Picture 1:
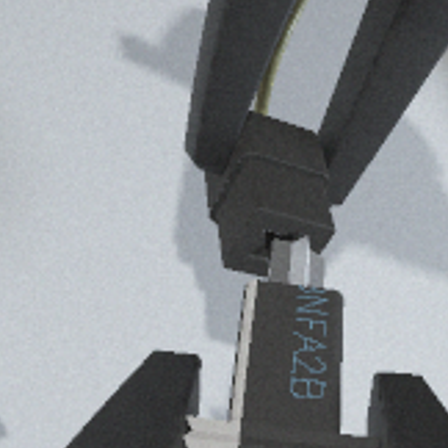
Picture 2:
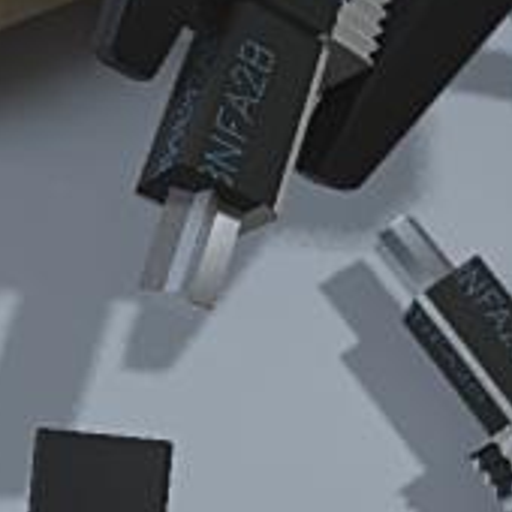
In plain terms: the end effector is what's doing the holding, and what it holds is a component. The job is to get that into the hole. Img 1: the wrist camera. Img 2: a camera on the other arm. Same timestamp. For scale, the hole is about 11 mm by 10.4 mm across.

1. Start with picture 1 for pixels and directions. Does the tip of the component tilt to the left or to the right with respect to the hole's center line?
Right

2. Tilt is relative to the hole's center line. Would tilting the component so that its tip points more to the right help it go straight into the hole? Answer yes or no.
no

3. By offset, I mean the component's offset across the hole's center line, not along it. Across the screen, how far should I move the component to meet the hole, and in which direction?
2.7 mm to the left

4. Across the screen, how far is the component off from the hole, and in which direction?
2.7 mm to the right

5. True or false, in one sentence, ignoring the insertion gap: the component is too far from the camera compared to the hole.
False, it is not too far from the camera.

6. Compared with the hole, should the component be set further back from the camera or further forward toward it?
Further back

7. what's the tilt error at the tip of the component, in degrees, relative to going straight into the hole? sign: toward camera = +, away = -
-2°

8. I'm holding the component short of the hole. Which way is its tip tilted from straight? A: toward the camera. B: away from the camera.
B

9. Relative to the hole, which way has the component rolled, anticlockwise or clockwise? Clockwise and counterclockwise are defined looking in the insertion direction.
Anticlockwise
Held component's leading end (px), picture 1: (295, 253)
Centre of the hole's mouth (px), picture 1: (279, 249)
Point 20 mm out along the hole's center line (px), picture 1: (295, 327)
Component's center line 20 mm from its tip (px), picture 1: (287, 346)
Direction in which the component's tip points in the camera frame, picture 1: [-0.03, -0.74, 0.67]
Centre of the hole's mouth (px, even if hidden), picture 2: (103, 437)
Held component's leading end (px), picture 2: (173, 302)
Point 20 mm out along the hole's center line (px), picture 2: (119, 293)
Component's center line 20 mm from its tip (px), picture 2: (218, 163)
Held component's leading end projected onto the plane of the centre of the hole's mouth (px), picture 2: (159, 436)
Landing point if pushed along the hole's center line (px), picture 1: (281, 190)
